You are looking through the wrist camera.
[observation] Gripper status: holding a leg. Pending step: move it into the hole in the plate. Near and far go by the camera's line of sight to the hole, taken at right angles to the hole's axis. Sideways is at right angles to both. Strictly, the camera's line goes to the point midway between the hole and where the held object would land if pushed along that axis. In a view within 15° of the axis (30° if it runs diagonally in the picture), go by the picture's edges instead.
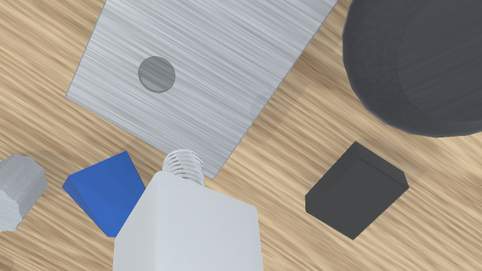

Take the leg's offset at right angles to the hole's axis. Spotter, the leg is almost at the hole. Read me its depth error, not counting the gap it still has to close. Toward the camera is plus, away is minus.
-6.0 mm
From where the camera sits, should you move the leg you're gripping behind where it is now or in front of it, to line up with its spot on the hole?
In front
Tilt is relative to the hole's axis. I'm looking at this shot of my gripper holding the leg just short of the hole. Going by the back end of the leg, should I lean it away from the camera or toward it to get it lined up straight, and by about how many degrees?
Toward the camera, 2.7°
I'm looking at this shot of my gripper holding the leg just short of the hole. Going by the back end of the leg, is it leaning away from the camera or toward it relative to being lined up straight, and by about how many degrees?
Away from the camera, 2.7°
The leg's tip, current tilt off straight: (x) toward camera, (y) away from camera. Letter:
x
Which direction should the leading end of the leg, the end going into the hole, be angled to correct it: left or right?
right
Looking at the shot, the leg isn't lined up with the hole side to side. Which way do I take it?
Left
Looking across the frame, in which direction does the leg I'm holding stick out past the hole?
To the right.
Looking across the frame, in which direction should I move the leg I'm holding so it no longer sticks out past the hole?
To the left.
